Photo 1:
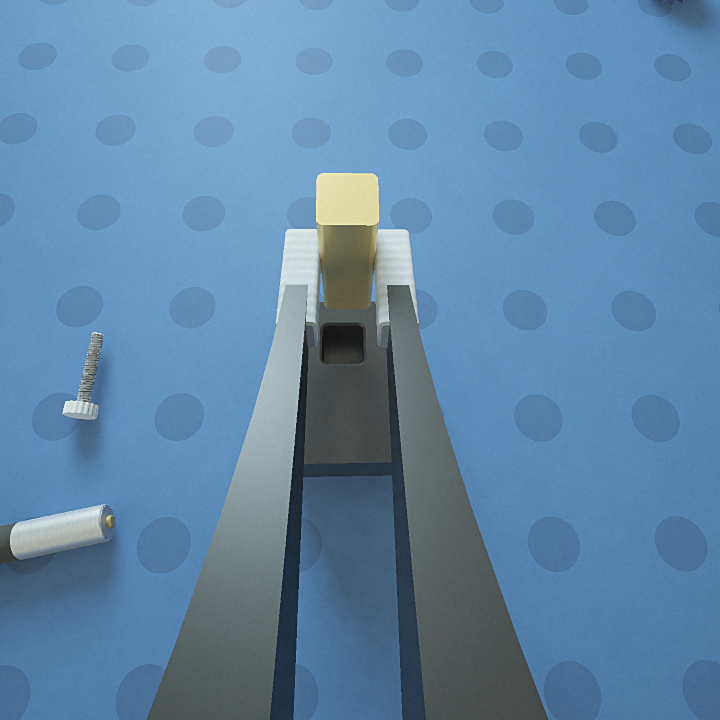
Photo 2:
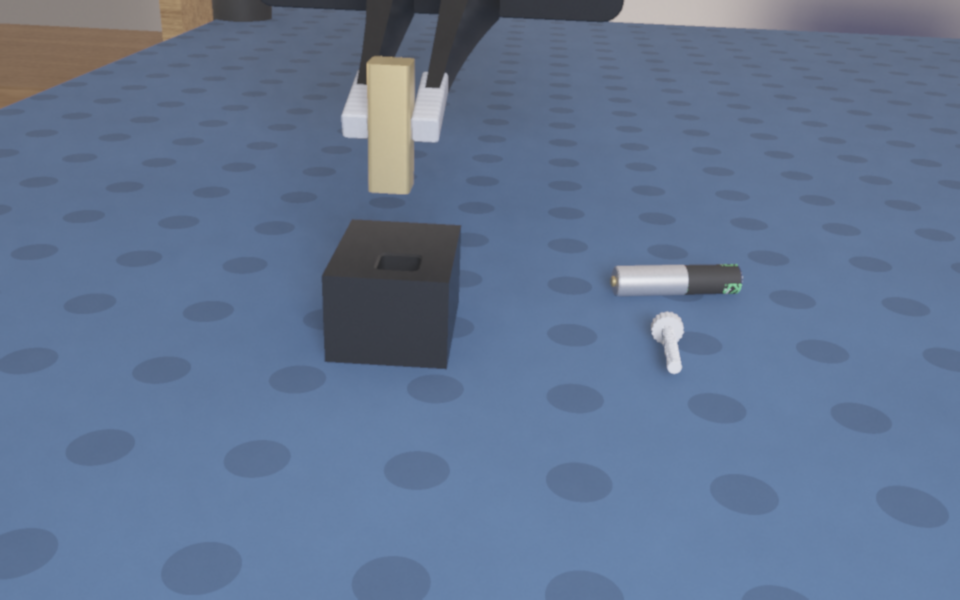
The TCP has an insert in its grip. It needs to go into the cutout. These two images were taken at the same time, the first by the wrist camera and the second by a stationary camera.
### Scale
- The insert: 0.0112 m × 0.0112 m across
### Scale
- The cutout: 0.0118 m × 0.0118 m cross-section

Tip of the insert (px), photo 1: (347, 287)
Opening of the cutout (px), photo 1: (342, 343)
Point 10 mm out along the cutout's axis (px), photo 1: (342, 329)
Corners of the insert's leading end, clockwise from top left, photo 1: (324, 267), (370, 267), (371, 308), (324, 308)
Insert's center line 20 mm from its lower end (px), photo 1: (347, 241)
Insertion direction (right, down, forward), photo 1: [-0.02, 0.34, 0.94]
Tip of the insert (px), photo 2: (391, 186)
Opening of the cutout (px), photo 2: (398, 261)
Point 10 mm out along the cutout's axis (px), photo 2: (398, 229)
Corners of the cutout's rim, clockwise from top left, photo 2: (381, 253), (421, 255), (416, 270), (375, 268)
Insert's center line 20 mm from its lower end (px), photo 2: (391, 114)
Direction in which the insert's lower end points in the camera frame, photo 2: [-0.04, 0.91, 0.42]
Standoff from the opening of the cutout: 24.1 mm
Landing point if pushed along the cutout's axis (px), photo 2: (391, 267)
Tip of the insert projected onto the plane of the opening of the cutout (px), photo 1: (347, 327)
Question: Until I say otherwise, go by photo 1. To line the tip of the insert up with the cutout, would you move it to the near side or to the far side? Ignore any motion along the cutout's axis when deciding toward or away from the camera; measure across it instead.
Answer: Near side
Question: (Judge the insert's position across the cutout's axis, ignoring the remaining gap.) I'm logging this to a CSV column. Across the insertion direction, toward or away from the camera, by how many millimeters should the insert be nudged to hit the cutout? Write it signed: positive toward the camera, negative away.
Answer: 4.9
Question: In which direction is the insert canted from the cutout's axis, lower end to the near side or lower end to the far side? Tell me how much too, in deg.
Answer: 0°
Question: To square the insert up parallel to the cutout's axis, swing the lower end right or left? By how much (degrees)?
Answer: 0°
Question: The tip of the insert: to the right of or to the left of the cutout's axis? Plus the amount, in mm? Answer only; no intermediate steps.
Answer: 1.4 mm right
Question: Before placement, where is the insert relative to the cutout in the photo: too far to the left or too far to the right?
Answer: It's too far to the right.
